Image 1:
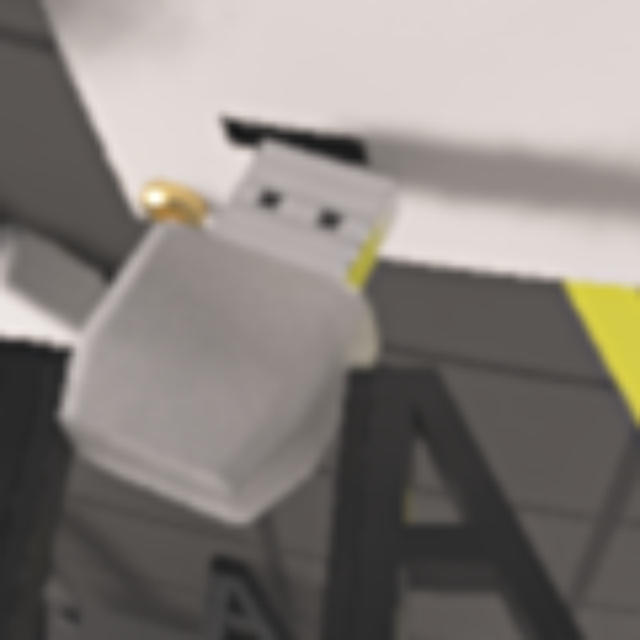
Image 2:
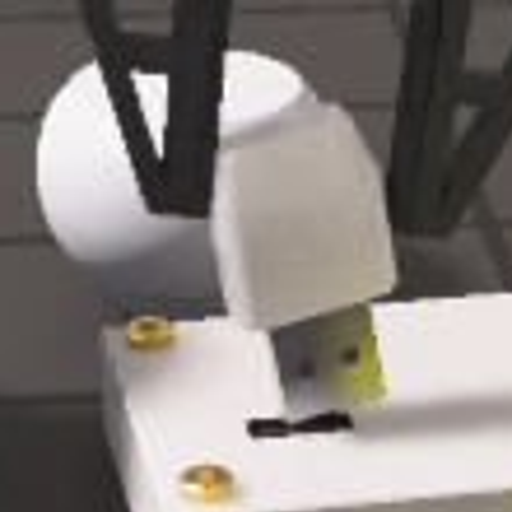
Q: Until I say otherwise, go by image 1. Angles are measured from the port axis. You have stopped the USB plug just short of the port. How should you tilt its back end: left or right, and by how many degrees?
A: Right, 13°

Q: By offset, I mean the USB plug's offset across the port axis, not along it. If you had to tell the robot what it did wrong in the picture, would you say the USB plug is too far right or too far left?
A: I'd say it's too far right.

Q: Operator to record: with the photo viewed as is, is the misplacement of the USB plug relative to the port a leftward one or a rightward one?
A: Rightward

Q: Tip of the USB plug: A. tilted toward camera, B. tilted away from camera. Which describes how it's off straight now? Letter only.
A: B

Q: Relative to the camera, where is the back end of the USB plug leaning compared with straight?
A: Toward the camera

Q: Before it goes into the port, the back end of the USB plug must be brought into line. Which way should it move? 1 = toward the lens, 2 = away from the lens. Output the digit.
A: 2
